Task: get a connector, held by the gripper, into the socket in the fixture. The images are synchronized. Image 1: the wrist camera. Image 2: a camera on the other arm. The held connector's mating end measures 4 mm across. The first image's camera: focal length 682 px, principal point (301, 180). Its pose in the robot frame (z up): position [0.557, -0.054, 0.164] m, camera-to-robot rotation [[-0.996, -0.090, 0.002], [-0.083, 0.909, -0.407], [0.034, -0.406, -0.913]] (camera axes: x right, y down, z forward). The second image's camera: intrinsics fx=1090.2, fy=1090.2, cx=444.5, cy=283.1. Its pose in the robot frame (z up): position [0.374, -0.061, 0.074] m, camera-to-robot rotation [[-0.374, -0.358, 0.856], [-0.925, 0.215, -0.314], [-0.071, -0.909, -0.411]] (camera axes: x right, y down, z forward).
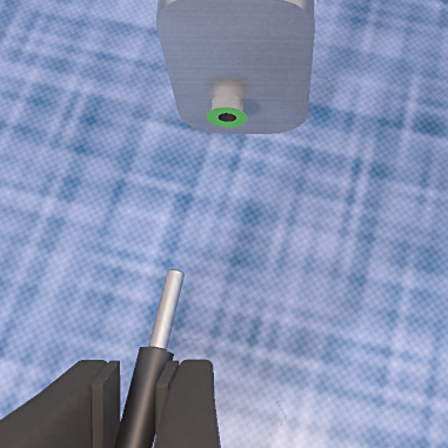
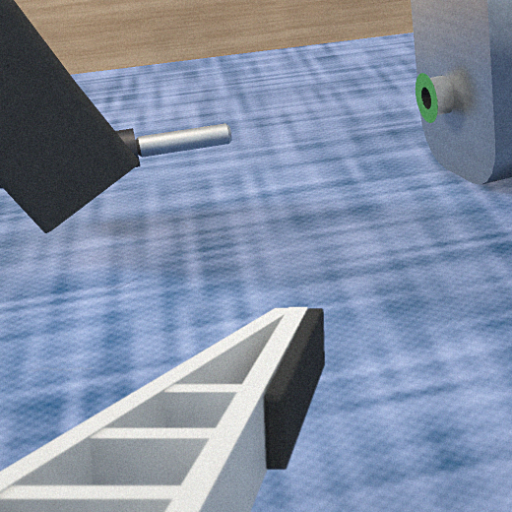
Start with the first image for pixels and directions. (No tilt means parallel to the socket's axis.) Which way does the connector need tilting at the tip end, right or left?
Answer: Left

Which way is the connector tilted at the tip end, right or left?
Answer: Right

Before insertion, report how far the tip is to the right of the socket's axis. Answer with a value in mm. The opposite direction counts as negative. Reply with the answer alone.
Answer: -9.8

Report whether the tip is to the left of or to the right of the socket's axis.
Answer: Left

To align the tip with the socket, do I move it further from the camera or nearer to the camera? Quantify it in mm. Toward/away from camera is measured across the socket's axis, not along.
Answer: 3.2 mm nearer

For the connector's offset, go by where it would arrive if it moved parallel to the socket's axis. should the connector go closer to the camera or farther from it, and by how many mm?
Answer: closer to the camera, 3.2 mm
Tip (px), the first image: (176, 270)
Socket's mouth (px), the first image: (227, 117)
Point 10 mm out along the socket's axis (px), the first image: (225, 154)
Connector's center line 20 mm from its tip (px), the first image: (154, 360)
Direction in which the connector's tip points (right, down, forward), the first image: [0.16, -0.90, 0.41]
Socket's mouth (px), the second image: (426, 98)
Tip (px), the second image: (230, 133)
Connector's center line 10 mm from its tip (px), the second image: (178, 141)
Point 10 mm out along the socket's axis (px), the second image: (381, 107)
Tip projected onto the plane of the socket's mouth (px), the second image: (405, 98)
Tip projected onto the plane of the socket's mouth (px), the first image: (186, 121)

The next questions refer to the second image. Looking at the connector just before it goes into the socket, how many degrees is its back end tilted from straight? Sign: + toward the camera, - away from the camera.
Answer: -9°

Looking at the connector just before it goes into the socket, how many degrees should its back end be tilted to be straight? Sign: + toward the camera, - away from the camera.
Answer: +9°

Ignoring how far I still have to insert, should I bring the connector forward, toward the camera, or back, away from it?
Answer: I should bring it forward.

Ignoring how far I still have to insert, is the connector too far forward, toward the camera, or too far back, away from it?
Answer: It's too far back.
